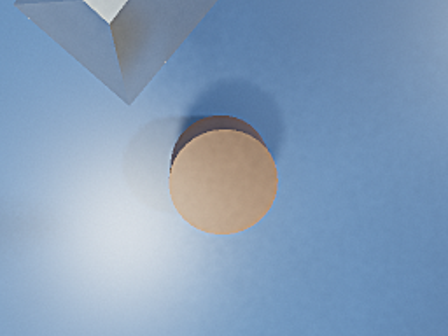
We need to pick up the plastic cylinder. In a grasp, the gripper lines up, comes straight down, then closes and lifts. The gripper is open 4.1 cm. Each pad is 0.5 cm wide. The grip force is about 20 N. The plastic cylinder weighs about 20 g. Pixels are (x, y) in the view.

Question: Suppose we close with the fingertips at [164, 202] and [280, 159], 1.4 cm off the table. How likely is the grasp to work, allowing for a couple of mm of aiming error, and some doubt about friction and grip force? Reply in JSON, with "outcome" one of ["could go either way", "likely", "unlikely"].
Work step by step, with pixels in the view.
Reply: Way in: clear.
The fingers overlap it by 1.0 cm from their tips.
Width at the pads: 3.3 cm
Once gripped, the pads press on it head-on.
Weight: about 20 g
Center of mass: [221, 173], 0.2 cm horizontally from the middle of where it's gripped
The pads can hold that.
Answer: {"outcome": "likely"}
